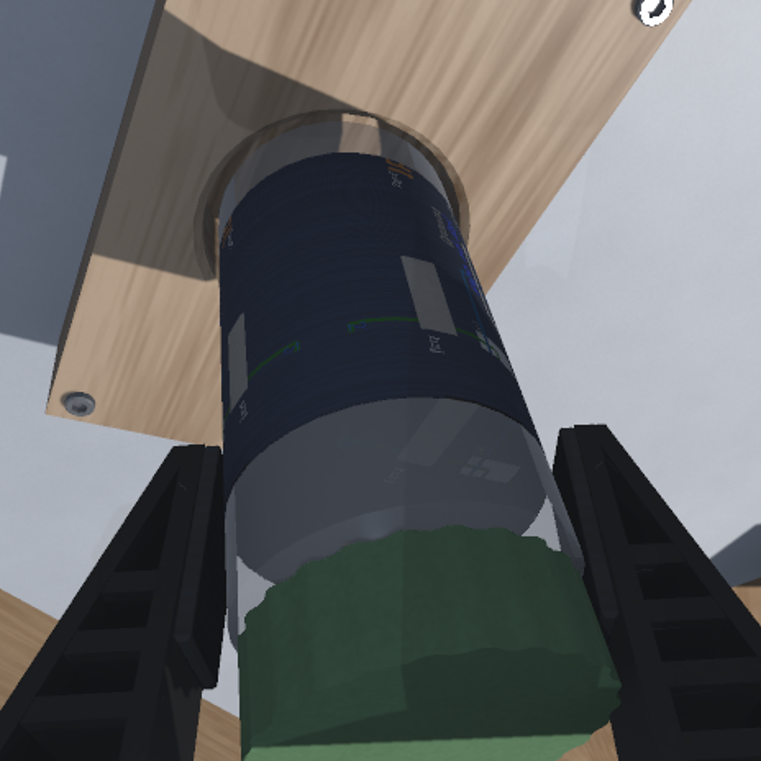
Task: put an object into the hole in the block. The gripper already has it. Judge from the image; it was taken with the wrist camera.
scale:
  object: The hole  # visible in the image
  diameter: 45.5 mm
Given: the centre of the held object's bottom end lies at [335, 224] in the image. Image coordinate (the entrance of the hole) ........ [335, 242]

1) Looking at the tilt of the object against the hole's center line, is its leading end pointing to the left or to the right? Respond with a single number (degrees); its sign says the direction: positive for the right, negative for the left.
0
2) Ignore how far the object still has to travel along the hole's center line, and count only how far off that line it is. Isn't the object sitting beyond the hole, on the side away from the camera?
No
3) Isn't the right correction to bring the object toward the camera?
No
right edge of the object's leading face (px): [434, 206]
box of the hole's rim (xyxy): [202, 118, 461, 340]
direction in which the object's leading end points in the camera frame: [-0.18, -0.73, 0.66]
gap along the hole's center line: 1.8 mm
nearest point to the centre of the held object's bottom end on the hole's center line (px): [337, 248]
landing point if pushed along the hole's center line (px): [333, 218]
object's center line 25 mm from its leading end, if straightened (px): [353, 318]
